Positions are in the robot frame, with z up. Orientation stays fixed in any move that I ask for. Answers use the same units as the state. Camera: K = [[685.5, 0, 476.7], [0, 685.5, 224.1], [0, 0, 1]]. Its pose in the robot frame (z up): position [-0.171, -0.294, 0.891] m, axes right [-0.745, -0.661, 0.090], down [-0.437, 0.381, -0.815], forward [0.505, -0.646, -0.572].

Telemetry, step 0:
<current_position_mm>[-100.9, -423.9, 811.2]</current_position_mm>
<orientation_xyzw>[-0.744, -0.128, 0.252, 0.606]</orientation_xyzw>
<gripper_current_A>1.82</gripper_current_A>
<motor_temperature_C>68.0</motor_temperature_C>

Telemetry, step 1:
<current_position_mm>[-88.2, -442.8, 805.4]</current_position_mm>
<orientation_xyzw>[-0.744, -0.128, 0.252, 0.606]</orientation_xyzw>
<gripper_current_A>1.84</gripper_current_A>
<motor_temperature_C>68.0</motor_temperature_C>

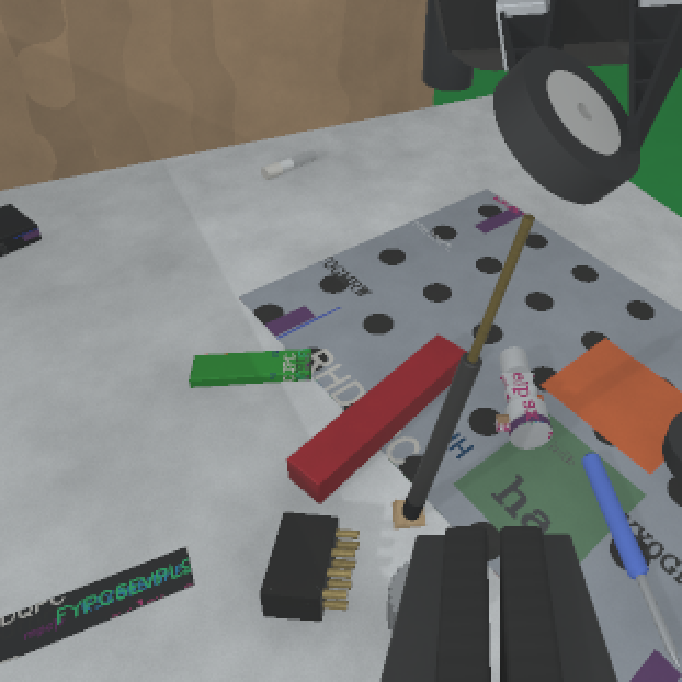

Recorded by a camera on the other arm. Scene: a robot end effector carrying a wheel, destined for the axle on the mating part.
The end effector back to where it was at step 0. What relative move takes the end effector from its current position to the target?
[-12.7, 18.9, 5.8]
